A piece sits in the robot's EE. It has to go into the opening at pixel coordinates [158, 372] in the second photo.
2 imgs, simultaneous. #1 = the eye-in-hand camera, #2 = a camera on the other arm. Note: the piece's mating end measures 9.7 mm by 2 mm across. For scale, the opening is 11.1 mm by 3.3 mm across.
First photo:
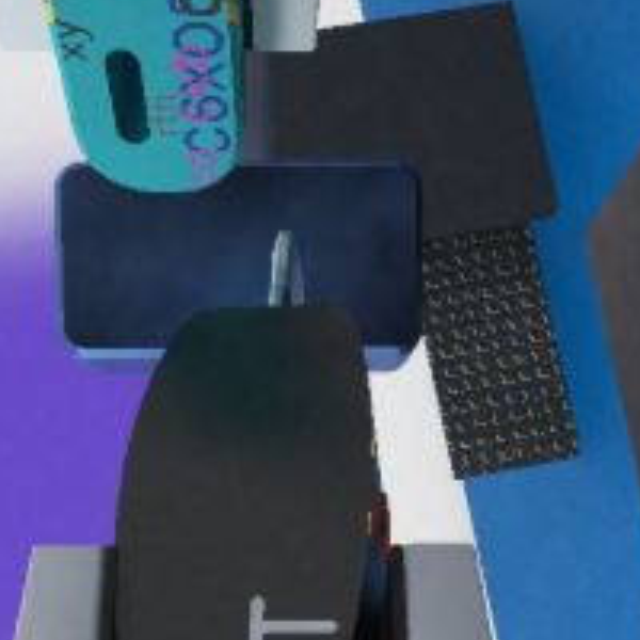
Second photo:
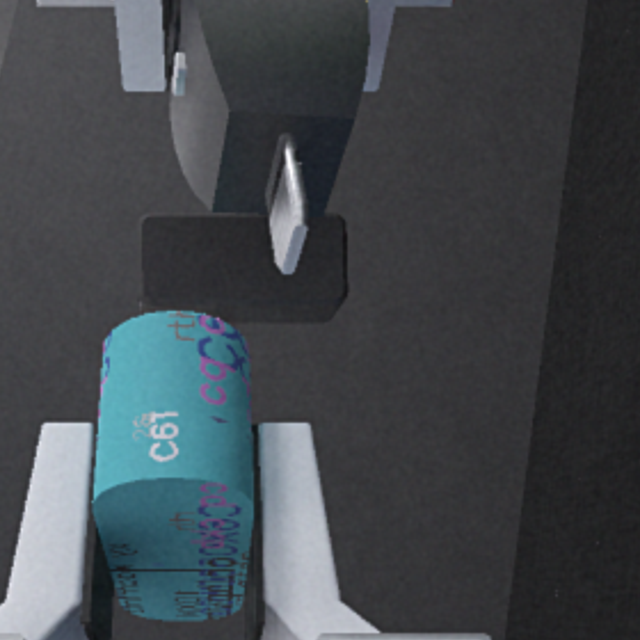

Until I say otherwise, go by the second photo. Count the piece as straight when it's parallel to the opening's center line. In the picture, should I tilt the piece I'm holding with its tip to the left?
Yes

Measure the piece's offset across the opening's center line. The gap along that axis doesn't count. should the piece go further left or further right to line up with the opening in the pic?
further left

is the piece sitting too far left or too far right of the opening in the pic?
too far right

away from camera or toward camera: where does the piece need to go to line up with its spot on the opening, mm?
away from camera, 15 mm

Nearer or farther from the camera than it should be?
nearer

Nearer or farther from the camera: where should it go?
farther

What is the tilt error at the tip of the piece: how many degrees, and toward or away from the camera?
3° toward the camera

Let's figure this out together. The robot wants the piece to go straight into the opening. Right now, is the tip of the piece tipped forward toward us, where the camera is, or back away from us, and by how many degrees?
Forward toward us, 3 degrees.
